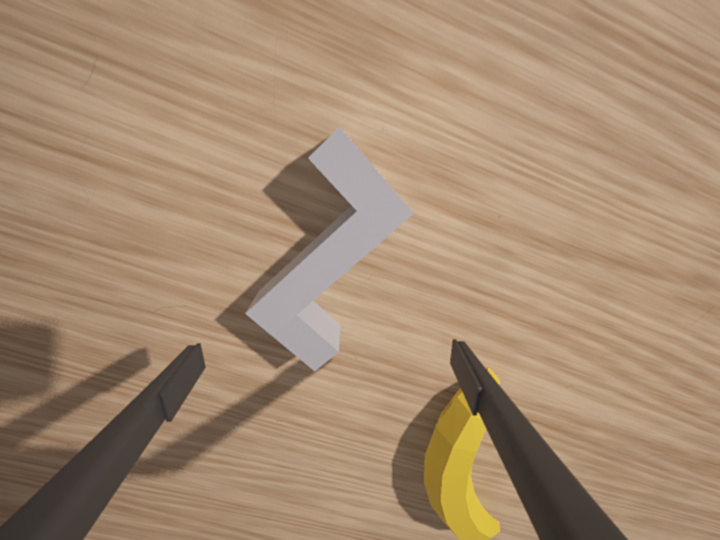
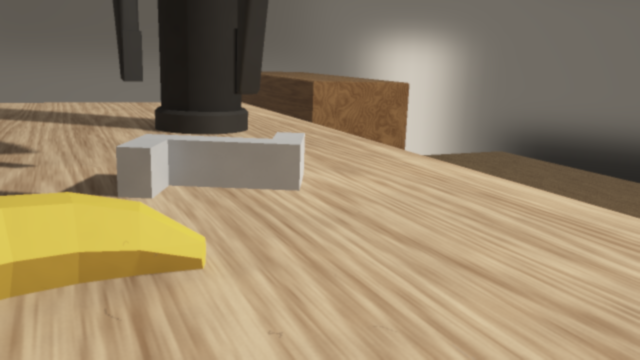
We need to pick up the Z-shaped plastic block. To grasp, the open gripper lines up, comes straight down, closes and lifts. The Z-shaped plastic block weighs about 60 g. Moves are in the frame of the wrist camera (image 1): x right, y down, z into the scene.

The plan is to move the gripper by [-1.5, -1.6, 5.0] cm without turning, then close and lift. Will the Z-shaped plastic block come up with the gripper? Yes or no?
Yes

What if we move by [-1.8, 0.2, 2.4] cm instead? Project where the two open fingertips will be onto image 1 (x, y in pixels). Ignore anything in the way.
[188, 346] and [398, 343]

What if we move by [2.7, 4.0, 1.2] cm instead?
[279, 439] and [504, 434]

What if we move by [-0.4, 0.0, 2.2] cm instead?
[217, 342] and [429, 339]

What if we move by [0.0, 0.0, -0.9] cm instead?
[192, 361] and [456, 357]
